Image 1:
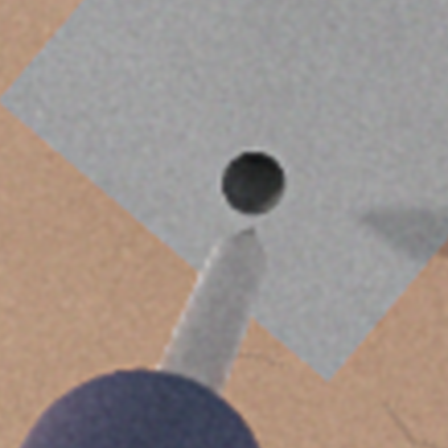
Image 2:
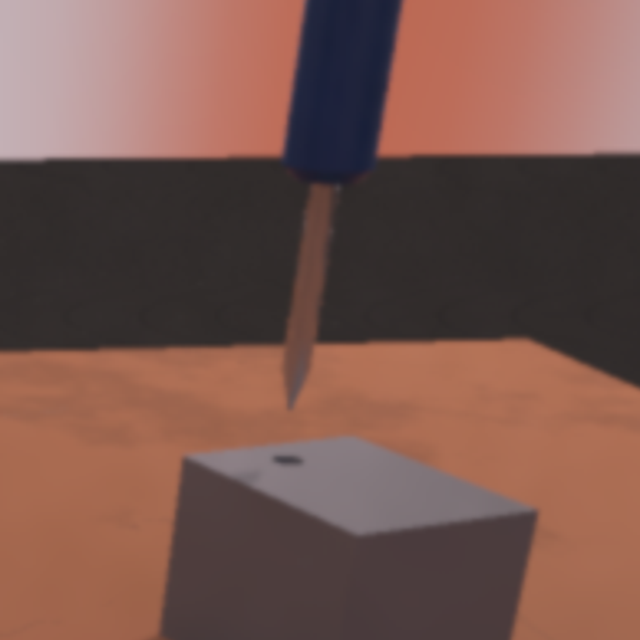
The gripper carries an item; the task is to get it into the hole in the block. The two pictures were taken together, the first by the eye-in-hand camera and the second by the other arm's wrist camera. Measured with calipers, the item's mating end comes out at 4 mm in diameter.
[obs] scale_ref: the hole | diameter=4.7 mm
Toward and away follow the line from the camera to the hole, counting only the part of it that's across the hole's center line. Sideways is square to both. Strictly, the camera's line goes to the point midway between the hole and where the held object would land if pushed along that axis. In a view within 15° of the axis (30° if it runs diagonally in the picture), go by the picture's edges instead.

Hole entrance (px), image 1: [253, 183]
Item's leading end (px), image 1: [251, 232]
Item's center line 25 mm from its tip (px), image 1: [179, 406]
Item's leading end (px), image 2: [289, 409]
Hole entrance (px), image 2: [287, 460]
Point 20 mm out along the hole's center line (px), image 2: [308, 325]
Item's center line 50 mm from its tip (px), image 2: [346, 48]
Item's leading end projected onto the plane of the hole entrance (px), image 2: [281, 461]
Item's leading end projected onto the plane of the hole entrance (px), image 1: [268, 192]
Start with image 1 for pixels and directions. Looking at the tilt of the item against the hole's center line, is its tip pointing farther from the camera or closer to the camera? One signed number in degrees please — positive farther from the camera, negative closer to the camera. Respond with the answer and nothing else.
0
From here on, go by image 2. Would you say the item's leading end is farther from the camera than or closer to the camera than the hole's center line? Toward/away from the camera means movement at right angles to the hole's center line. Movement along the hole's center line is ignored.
Closer
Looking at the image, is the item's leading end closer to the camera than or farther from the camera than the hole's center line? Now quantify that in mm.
Closer, 0.9 mm
